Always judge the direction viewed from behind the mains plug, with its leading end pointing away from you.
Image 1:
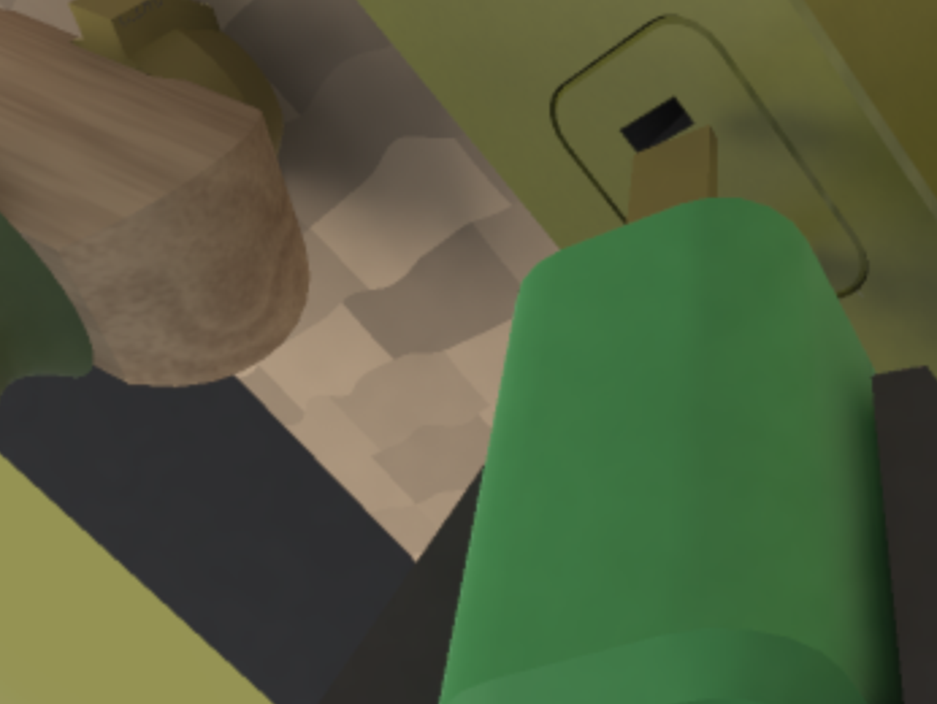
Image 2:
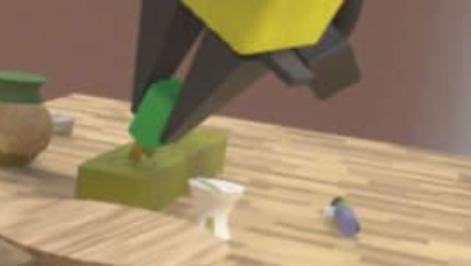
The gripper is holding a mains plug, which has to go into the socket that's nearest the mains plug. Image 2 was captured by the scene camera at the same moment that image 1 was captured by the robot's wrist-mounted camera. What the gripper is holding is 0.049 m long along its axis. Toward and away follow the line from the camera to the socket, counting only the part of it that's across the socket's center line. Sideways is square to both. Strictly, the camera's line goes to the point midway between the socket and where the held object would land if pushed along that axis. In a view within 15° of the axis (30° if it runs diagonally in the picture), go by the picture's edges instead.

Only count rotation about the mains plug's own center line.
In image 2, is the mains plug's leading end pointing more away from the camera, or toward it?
away
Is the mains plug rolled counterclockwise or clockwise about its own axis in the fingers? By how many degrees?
9 degrees counterclockwise
